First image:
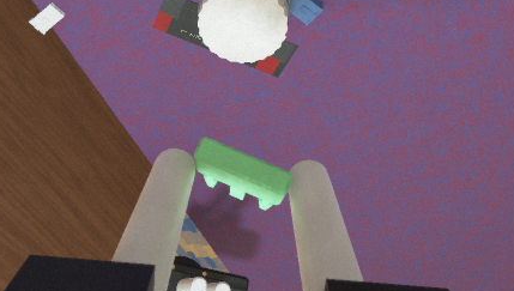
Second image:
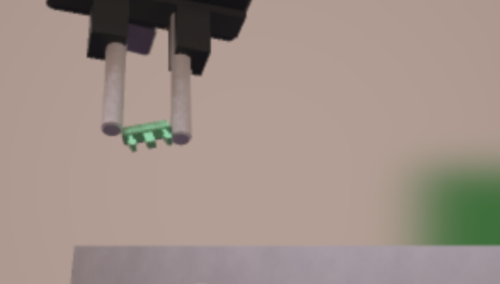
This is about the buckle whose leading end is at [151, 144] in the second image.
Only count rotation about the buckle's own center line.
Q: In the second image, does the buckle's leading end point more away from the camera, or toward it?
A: Toward
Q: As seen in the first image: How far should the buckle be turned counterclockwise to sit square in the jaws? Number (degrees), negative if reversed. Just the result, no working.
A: 18
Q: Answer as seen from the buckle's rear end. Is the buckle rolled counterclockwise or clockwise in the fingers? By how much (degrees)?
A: Clockwise, 18°
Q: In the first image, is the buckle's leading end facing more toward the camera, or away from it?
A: Away
